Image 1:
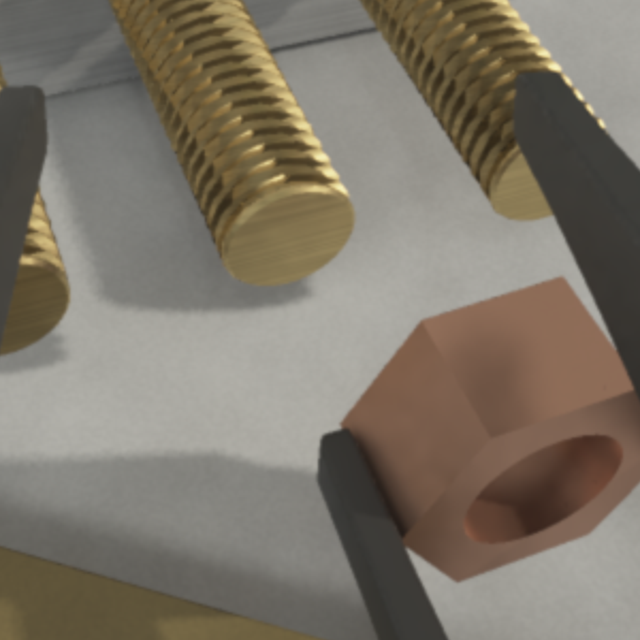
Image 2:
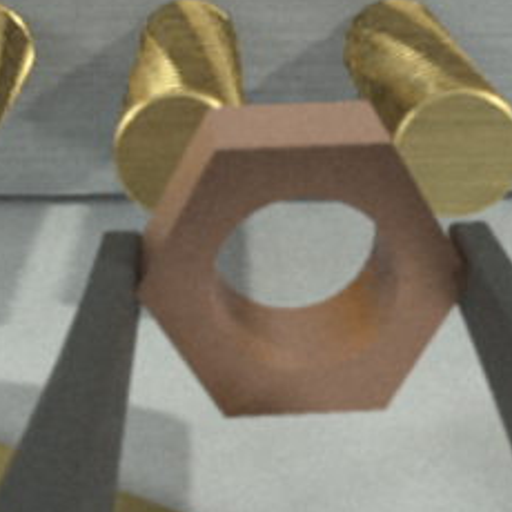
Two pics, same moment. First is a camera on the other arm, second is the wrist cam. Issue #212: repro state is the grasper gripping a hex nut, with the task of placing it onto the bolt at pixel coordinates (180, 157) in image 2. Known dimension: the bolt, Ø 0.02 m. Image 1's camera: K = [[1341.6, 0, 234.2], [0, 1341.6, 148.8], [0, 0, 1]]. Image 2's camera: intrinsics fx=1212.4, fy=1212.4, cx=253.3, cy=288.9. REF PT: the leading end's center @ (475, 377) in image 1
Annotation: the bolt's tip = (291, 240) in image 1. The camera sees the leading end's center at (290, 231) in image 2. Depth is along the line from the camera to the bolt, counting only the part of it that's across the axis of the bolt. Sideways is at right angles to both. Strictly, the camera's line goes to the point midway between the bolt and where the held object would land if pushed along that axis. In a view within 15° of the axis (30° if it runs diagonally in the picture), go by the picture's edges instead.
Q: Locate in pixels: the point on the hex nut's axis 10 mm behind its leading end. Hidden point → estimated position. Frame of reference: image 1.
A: (514, 442)
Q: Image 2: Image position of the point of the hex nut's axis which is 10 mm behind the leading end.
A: (298, 262)
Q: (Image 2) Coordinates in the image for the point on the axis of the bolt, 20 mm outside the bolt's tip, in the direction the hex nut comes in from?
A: (176, 205)
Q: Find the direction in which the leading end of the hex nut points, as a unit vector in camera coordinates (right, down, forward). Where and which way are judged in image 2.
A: [-0.06, -0.40, 0.91]
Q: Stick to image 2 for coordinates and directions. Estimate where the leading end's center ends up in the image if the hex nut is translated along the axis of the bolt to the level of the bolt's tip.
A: (279, 161)
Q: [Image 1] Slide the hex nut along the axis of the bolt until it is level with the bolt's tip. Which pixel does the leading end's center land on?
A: (386, 219)
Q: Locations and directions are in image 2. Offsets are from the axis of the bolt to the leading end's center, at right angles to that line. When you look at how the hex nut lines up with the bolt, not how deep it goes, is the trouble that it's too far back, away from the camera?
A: Yes
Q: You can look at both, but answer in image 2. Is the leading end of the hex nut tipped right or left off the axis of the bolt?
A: left
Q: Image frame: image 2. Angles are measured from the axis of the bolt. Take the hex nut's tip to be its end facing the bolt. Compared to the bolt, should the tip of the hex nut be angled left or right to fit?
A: Right.
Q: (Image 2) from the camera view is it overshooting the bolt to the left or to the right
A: to the right
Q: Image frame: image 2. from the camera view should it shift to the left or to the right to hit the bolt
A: to the left
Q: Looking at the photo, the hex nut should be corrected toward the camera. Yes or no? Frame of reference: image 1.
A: Yes
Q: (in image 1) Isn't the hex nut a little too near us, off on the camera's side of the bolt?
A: No
